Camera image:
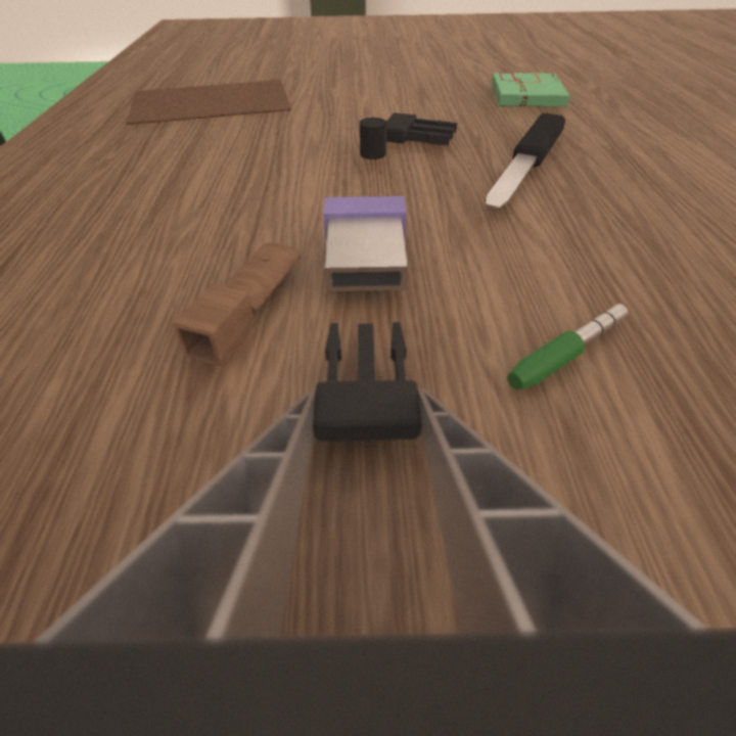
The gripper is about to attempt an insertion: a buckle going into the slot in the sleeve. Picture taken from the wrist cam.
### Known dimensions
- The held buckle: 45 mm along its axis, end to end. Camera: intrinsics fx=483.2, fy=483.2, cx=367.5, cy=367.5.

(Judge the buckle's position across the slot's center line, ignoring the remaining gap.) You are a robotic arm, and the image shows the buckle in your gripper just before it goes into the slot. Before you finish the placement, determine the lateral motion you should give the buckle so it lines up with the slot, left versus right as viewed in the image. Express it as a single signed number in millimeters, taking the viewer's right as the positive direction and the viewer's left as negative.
+1 mm
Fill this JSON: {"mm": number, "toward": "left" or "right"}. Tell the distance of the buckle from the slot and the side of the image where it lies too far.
{"mm": 1, "toward": "left"}
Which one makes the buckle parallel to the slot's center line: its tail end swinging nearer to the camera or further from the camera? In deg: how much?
0 deg
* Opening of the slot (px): (366, 279)
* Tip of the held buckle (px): (365, 329)
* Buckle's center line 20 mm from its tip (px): (366, 369)
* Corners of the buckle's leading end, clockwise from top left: (330, 323), (400, 321), (399, 334), (331, 336)
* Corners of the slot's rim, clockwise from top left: (330, 272), (401, 271), (401, 285), (331, 286)
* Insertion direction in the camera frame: [-0.02, -0.71, 0.70]
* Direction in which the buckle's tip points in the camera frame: [-0.02, -0.71, 0.70]
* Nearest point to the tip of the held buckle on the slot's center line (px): (367, 328)
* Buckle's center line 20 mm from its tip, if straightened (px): (366, 369)
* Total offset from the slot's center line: 1 mm
